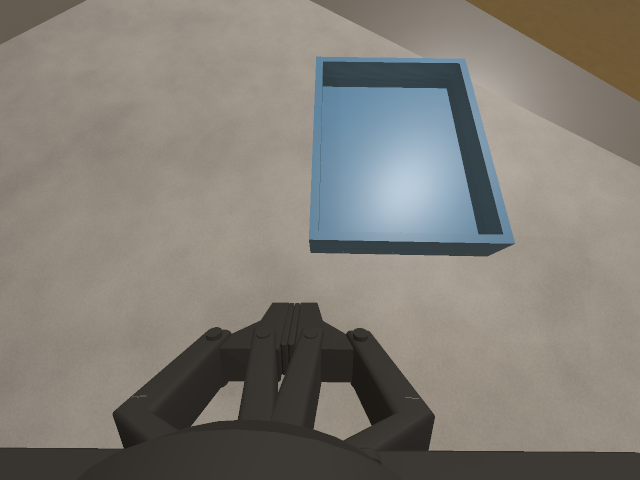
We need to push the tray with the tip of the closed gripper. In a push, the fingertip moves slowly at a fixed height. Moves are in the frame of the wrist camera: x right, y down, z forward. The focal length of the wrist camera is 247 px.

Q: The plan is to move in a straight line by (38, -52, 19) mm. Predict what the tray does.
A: It slides along with almost no turn.

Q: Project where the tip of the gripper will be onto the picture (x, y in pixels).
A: (378, 194)

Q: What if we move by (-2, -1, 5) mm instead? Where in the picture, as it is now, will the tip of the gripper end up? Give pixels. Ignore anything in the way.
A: (291, 309)

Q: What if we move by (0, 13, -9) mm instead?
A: (292, 358)

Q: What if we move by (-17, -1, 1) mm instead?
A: (254, 312)

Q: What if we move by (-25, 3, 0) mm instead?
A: (232, 324)

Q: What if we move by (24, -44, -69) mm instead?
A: (438, 122)
